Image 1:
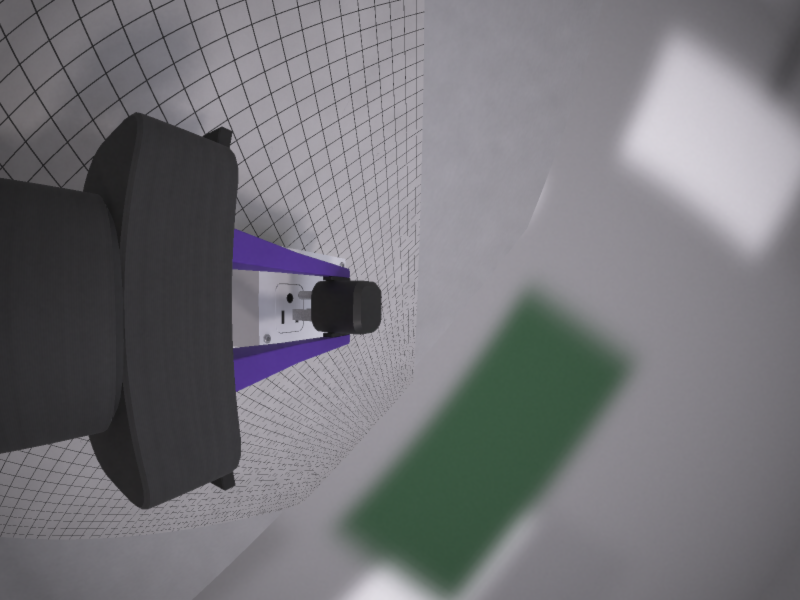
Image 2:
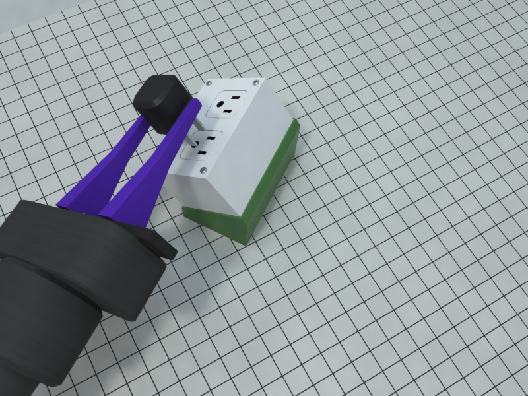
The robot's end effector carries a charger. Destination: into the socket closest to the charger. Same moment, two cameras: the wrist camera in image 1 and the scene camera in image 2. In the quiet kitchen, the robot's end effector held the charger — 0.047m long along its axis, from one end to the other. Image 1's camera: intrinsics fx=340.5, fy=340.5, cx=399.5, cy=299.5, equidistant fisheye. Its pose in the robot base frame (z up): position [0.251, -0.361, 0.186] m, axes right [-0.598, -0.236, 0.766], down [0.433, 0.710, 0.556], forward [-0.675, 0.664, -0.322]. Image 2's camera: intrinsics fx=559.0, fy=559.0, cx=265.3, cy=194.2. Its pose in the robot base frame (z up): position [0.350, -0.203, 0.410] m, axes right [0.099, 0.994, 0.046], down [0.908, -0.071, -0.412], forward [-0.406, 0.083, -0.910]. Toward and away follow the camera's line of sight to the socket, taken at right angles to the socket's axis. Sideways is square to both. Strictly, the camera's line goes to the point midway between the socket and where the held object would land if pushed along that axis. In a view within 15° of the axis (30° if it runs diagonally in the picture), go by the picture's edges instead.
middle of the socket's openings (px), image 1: [290, 308]
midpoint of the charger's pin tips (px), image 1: [300, 305]
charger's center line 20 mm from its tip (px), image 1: [327, 306]
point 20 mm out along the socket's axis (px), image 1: [316, 308]
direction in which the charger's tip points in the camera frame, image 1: [-0.92, -0.02, 0.39]
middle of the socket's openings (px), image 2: [201, 144]
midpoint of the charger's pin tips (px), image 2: [193, 137]
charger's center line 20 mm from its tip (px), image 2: [176, 117]
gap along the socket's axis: 7.8 mm
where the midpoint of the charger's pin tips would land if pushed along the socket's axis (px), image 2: [199, 144]
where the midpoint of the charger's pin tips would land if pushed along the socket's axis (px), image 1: [290, 305]

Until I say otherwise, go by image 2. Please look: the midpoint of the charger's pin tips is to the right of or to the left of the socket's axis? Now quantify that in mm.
left, 0.8 mm

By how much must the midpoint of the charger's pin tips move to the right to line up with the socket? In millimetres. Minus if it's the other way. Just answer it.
+0.8

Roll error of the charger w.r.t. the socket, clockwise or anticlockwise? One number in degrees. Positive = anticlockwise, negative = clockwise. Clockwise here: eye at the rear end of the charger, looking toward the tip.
0

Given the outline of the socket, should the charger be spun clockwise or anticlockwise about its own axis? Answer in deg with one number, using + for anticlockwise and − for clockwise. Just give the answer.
0
